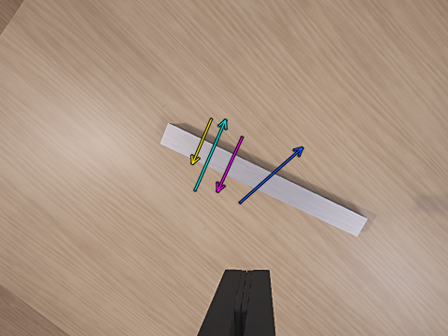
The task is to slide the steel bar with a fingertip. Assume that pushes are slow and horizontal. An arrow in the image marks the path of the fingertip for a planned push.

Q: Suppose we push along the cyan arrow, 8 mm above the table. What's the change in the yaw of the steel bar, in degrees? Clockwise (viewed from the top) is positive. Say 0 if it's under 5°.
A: 27
